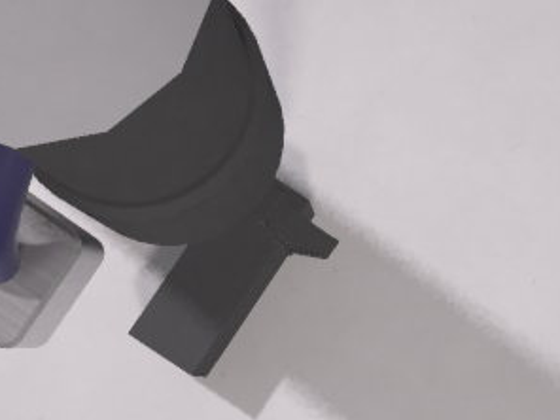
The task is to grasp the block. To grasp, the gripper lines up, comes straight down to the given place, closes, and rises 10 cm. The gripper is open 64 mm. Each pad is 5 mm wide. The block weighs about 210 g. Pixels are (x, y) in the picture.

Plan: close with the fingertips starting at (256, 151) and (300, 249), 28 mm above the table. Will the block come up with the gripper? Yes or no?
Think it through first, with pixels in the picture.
Way in: clear.
The fingers overlap it by 18 mm from their tips.
They meet a corner or a slope.
That's too steep for friction to hold.
Answer: No
